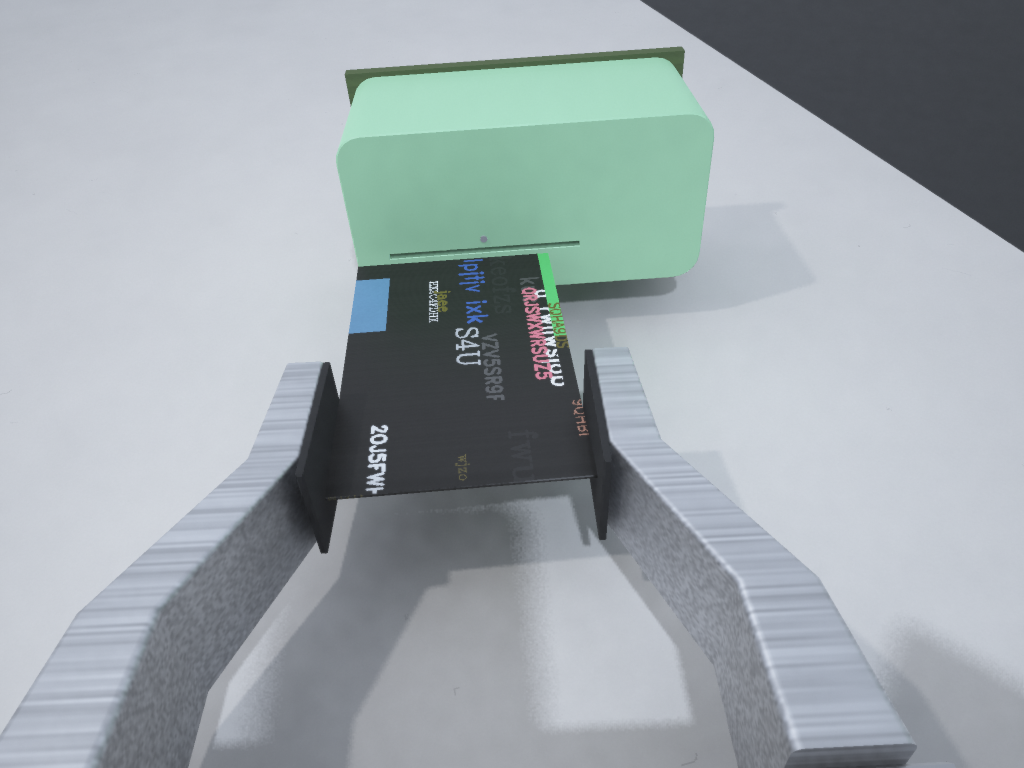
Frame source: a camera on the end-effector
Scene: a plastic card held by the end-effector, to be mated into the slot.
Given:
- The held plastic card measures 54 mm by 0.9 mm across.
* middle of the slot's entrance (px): (484, 250)
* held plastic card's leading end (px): (453, 260)
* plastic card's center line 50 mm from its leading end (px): (458, 372)
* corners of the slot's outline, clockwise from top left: (392, 254), (576, 241), (576, 245), (393, 259)
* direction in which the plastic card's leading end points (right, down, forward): [-0.08, -0.65, 0.76]
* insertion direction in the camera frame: [-0.05, -0.65, 0.76]
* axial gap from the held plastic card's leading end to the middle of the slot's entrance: 0.3 cm
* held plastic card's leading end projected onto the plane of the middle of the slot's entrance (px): (453, 254)
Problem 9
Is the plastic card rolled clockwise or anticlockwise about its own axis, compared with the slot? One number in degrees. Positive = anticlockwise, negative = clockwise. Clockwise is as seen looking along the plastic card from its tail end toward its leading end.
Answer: -1
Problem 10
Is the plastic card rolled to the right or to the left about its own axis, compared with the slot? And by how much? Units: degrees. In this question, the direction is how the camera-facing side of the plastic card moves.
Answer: right, 1 deg
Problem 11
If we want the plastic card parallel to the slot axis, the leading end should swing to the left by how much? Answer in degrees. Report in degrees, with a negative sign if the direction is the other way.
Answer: -2
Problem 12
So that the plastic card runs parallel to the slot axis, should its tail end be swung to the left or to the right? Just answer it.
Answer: left
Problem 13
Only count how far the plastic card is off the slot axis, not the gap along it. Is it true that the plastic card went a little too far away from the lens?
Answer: Yes
